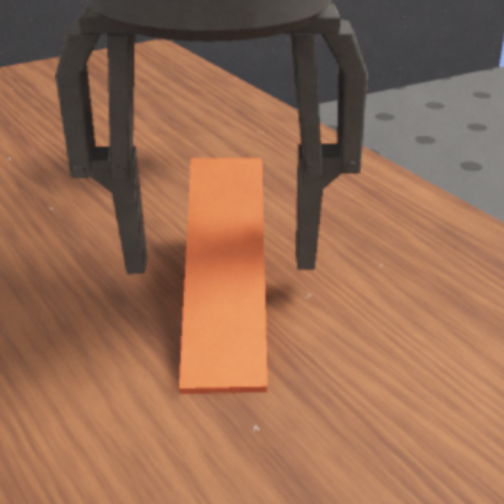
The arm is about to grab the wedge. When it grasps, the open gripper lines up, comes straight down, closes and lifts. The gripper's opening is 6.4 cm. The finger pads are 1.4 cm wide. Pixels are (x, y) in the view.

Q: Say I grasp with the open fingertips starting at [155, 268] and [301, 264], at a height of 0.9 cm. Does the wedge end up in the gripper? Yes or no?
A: Yes
